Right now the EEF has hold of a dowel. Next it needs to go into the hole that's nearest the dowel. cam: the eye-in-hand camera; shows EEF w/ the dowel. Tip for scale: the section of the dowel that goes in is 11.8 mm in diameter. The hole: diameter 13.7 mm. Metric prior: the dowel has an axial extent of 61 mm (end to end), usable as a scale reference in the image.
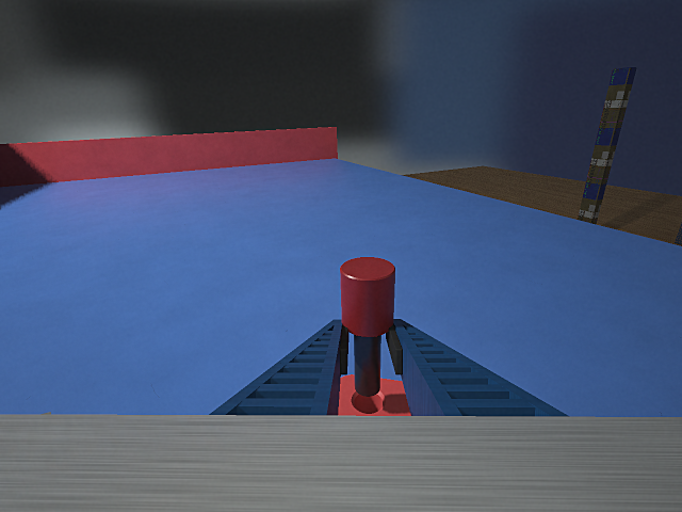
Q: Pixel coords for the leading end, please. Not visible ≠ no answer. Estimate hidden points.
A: (367, 387)
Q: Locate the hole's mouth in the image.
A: (368, 400)
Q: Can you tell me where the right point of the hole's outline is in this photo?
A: (382, 400)
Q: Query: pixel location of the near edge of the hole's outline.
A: (368, 411)
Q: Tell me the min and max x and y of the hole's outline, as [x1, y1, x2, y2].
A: [354, 389, 382, 411]
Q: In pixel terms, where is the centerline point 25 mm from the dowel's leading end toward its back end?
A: (367, 342)
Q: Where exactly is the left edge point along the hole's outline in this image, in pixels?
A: (354, 399)
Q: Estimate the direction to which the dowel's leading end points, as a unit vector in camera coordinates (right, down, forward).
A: [0.03, 0.92, 0.38]
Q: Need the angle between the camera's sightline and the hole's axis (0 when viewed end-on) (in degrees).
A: 45
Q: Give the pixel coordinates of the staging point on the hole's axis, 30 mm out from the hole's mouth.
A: (368, 348)
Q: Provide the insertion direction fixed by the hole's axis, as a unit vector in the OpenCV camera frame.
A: [0.04, 0.92, 0.38]
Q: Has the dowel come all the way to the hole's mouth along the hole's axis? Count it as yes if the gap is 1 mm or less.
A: no
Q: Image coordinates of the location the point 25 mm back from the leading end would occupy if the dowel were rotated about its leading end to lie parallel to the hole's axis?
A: (367, 342)
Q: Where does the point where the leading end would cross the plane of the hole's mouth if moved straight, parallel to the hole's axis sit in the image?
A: (367, 404)
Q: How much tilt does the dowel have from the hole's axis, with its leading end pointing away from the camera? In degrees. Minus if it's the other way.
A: 0
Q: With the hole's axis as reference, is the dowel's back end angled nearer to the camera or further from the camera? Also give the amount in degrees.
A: 0°
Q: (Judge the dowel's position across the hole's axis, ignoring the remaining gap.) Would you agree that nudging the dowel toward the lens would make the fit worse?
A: Yes
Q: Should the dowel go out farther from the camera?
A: Yes
